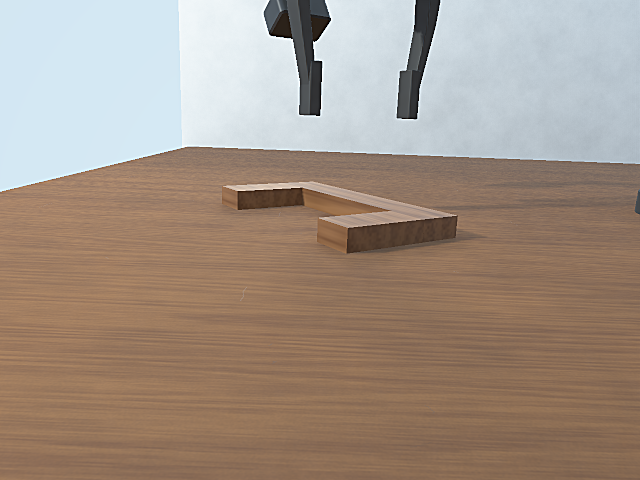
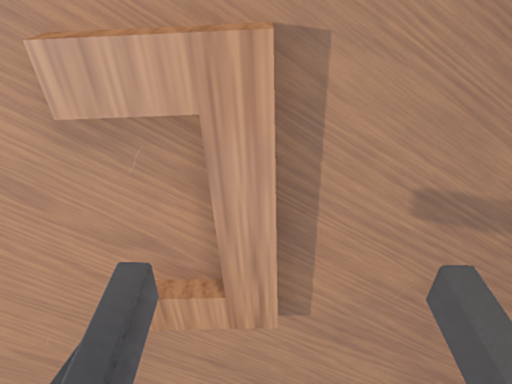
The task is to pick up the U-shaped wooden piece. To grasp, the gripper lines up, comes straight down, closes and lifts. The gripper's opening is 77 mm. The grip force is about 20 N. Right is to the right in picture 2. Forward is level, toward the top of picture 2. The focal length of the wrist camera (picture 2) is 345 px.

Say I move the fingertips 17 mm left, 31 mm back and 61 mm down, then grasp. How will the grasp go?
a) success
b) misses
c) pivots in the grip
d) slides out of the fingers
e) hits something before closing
a

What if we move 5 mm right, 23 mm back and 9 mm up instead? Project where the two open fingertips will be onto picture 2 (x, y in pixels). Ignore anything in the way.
[177, 355] and [437, 358]

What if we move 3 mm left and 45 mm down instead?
[177, 190] and [376, 192]

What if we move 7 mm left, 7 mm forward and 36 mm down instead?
[157, 189] and [375, 190]

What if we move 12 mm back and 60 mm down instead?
[194, 193] and [368, 194]
